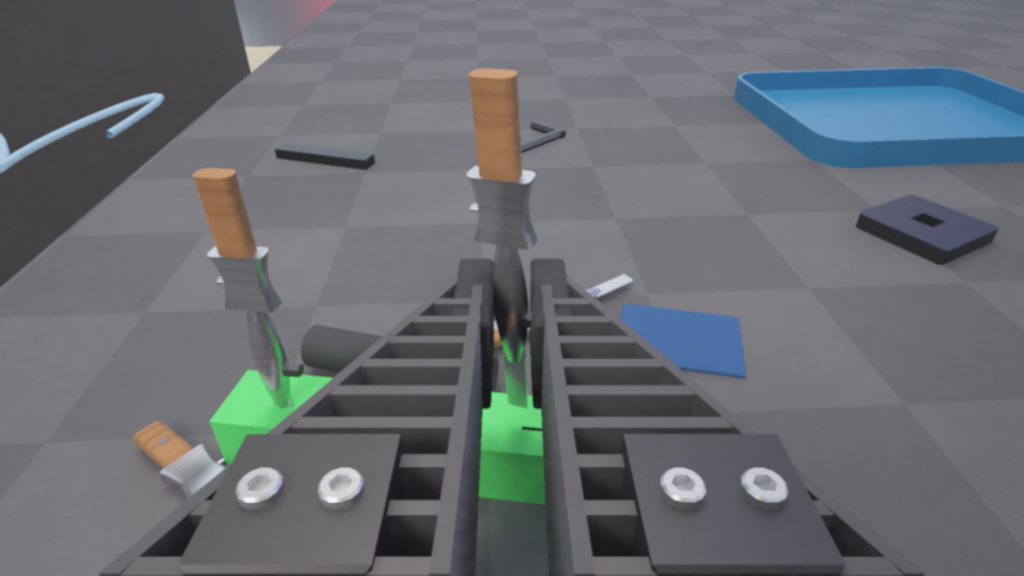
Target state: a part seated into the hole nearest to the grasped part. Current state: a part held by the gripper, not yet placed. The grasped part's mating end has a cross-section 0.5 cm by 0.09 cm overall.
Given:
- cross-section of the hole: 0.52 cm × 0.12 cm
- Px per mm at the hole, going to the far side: 3.2
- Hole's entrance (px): [532, 428]
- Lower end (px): [518, 405]
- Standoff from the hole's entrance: 6.2 mm
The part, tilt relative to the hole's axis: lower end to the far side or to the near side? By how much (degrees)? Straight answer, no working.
2 deg to the far side
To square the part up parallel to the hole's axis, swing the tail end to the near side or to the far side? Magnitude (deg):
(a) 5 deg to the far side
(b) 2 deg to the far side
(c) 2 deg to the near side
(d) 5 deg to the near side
b
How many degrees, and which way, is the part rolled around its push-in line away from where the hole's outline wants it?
14° clockwise.
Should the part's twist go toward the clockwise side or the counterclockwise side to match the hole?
counterclockwise
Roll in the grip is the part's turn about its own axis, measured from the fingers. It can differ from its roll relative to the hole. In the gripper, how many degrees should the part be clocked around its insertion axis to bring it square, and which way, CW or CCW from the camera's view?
22° CCW
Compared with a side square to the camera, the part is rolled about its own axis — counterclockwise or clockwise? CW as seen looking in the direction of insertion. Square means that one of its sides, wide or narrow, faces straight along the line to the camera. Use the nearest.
Clockwise
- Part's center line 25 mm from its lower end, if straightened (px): [518, 317]
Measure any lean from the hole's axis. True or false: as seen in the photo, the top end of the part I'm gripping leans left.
True
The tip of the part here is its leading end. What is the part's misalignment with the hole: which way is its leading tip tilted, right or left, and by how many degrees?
Right, 3 degrees
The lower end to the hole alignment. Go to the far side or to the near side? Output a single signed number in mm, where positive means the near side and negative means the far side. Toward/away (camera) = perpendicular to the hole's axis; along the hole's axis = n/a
1.4
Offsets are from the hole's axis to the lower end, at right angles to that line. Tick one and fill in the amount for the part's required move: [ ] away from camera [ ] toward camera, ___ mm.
Toward camera, 1.4 mm
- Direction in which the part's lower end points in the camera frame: [0.06, 0.81, 0.59]
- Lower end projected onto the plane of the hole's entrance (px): [518, 424]
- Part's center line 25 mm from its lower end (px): [511, 320]
